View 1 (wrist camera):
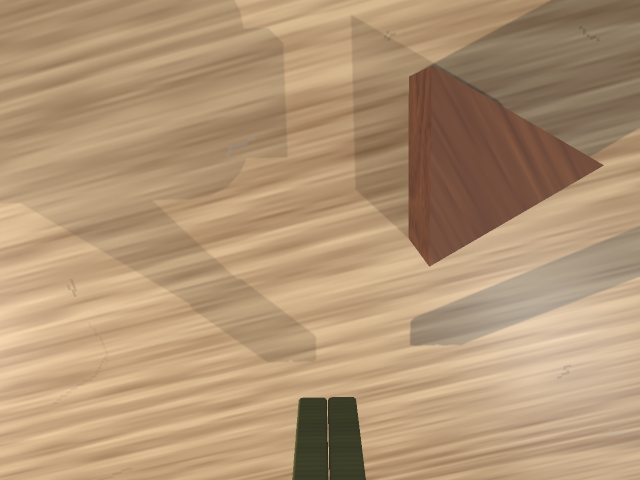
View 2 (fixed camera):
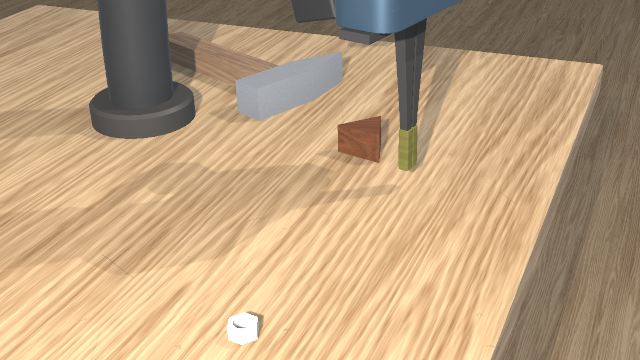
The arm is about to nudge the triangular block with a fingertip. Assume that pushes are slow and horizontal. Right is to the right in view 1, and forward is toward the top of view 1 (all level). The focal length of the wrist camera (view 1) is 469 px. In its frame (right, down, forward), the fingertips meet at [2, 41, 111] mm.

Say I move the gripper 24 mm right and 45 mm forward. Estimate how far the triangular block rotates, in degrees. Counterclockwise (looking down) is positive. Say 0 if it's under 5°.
0

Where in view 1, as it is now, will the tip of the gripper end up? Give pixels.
[440, 225]

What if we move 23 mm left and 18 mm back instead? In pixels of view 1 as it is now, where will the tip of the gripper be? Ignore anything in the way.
[232, 476]

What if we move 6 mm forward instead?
[327, 390]
